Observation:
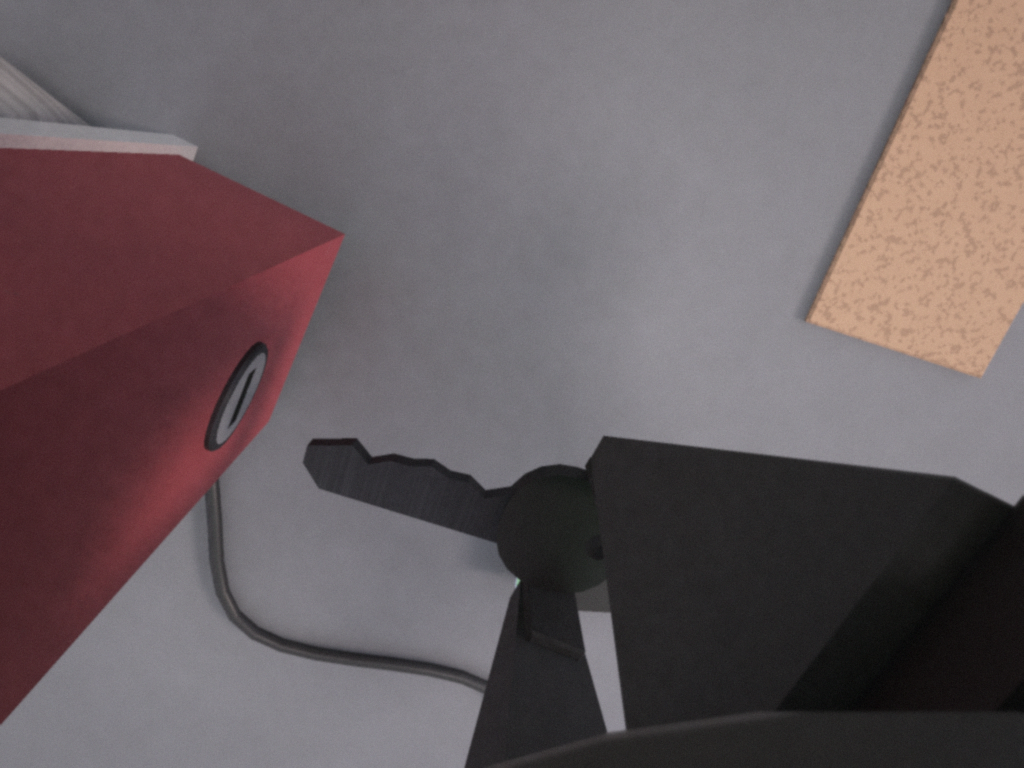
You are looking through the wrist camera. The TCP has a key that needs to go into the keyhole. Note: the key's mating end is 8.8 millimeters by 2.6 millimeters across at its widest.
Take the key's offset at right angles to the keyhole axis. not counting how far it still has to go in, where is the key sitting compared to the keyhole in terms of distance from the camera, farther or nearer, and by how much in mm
nearer, 9 mm
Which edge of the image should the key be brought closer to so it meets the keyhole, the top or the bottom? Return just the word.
top
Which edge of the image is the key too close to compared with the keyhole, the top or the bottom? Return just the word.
bottom
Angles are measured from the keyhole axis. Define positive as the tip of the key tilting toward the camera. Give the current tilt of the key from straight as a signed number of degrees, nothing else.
-5.6
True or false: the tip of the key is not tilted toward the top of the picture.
True
